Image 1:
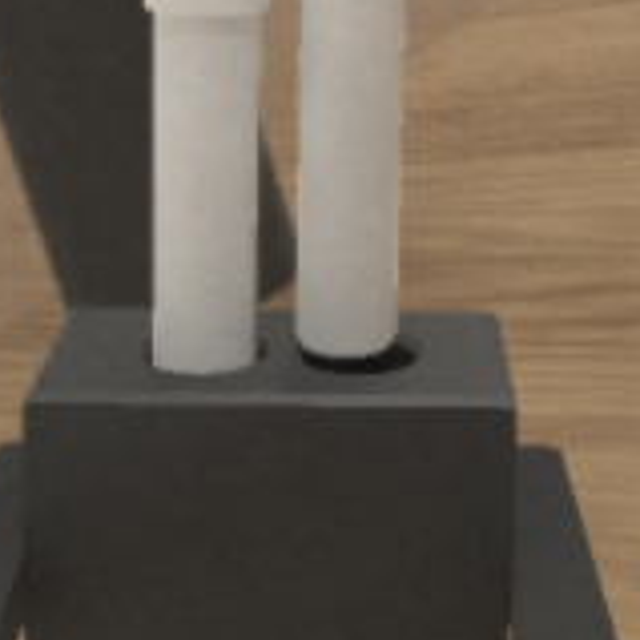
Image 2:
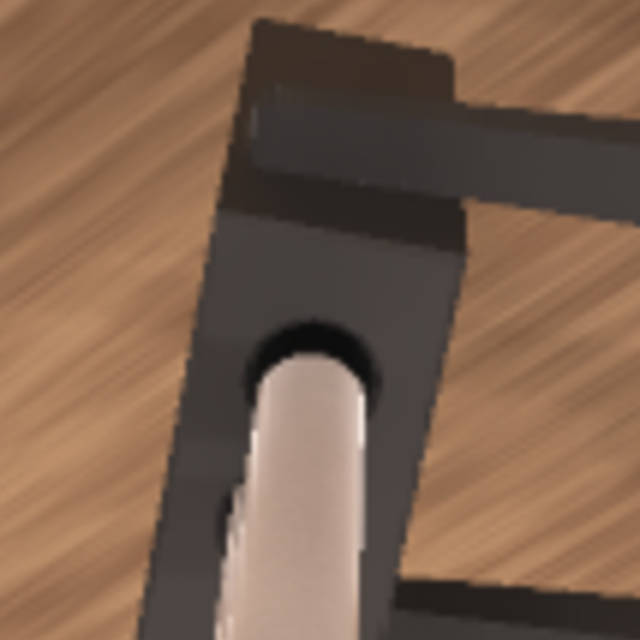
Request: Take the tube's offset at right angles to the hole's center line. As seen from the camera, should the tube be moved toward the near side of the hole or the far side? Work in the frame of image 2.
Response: near
